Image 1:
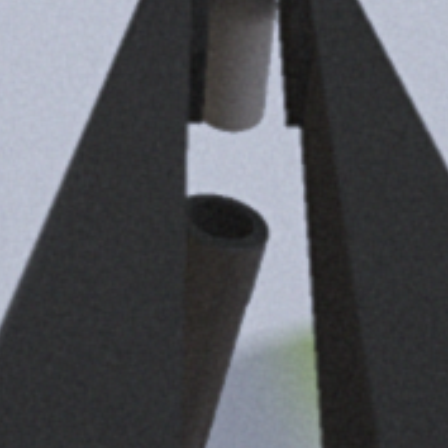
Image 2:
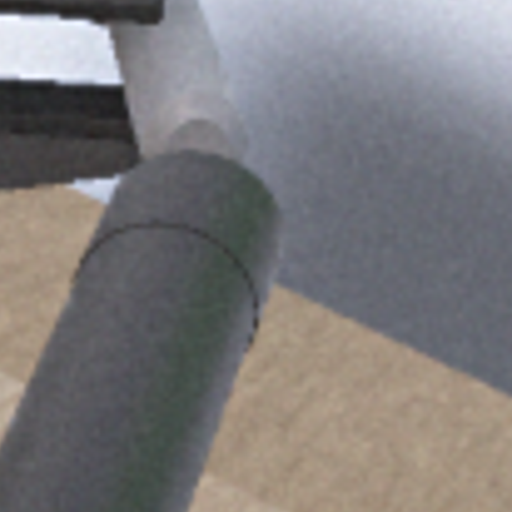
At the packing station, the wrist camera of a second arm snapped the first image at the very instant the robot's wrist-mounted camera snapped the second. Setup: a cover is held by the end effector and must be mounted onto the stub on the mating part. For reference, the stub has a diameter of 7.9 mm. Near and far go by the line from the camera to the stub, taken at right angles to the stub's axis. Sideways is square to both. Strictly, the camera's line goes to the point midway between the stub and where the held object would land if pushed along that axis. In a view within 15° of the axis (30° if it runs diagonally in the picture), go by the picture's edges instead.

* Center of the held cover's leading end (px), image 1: [221, 220]
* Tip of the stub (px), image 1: [230, 117]
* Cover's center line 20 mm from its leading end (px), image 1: [186, 348]
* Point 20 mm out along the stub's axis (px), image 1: [220, 229]
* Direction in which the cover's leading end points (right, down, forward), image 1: [0.22, -0.90, -0.37]
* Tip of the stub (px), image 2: [196, 152]
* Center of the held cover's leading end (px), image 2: [194, 233]
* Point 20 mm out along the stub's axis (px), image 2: [230, 258]
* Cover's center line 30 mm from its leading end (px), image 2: [88, 492]
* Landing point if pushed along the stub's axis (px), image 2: [170, 151]
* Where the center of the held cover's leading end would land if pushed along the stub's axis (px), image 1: [230, 129]
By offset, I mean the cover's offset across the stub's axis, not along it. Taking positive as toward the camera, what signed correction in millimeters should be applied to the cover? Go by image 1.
-2 mm
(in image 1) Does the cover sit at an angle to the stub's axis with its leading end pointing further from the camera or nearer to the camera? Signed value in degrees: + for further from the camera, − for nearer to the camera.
18
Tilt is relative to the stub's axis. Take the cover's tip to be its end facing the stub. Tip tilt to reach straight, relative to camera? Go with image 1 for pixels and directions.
18° toward the camera.
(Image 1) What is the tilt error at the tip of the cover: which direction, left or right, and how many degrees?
Right, 9°
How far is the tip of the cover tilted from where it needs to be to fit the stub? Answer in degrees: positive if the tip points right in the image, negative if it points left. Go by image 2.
+20°
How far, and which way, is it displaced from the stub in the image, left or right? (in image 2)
2 mm left
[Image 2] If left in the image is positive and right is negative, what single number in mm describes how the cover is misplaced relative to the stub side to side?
+2 mm
